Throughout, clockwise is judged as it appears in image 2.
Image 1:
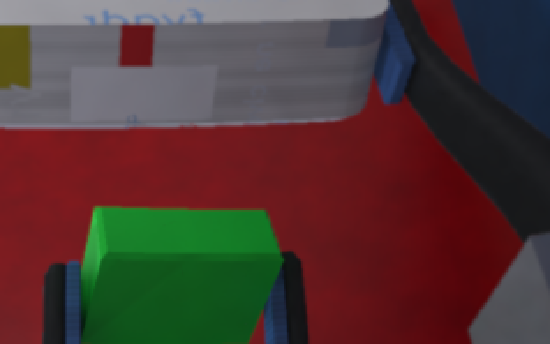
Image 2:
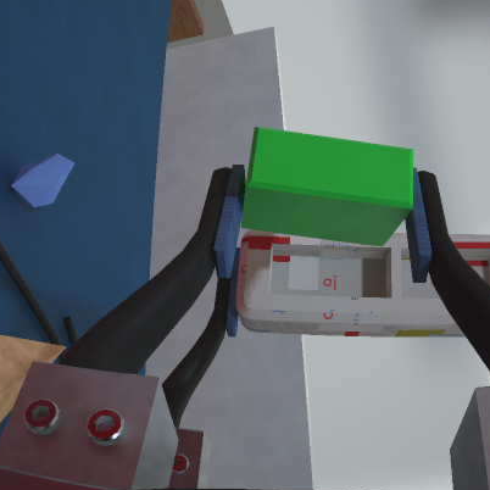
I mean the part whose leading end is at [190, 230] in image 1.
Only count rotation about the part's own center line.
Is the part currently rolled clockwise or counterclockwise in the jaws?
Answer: Clockwise

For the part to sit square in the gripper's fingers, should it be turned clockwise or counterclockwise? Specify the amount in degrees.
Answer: 3 deg counterclockwise
